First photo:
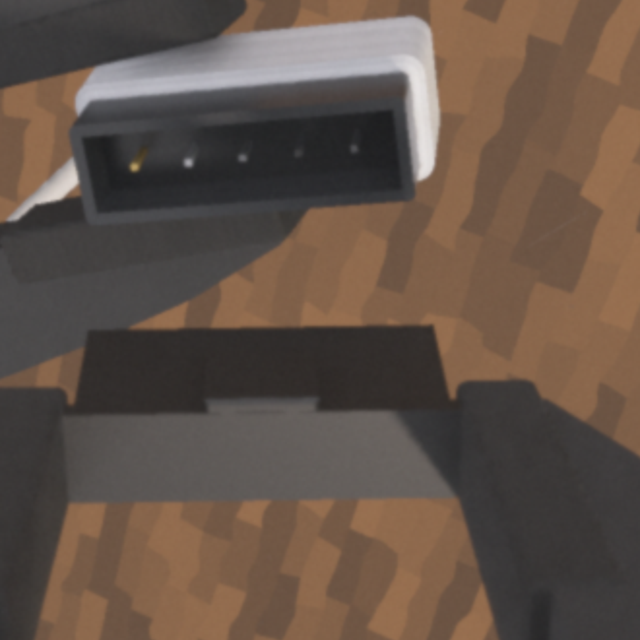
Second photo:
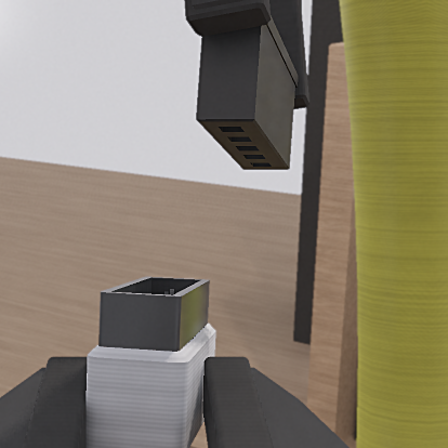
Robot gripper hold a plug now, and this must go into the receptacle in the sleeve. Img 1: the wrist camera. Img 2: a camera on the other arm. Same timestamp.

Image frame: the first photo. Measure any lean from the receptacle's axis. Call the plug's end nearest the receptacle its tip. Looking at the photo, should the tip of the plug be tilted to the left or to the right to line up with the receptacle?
To the right.
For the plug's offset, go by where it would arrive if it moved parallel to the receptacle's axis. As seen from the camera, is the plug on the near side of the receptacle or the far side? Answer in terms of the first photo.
far
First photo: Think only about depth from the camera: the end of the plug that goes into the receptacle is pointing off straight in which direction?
Away from the camera
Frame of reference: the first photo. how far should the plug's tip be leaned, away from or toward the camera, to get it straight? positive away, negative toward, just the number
-3°
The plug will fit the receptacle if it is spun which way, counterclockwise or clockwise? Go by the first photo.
counterclockwise
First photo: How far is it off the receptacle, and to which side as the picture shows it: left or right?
9 mm to the right
